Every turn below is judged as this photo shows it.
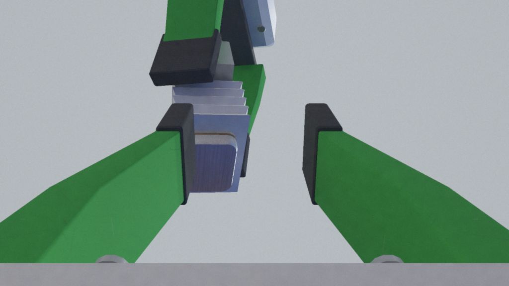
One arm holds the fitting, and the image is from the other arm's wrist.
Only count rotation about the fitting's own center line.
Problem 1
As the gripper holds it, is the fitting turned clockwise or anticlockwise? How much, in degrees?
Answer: 19.7° clockwise
